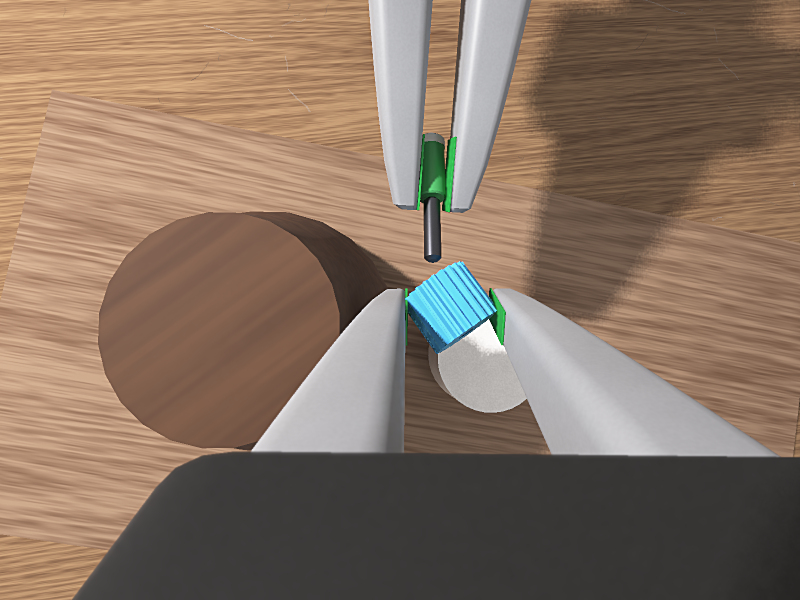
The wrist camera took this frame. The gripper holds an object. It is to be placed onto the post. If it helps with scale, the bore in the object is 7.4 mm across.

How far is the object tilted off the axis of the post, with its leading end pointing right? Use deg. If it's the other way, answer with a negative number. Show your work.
Leading end at (432,284)
20 mm back along its center line: (465,328)
If it were straight, that would be at (433,338)
The difference has a component of 31.6 px right
At about 2.83 px/mm, that's 31.6 / 2.83 = 11.2 mm
Its rear end leans asin(11.2 / 20) = 34° that way, so its leading end points left
Final answer: -34
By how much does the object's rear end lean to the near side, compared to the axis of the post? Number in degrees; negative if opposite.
-4
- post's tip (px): (432,260)
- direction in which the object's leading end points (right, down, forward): [-0.56, -0.80, 0.21]
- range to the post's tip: 16.3 cm
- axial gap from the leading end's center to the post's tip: 8.2 mm
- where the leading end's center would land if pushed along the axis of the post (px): (432,263)
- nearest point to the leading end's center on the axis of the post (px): (433,282)
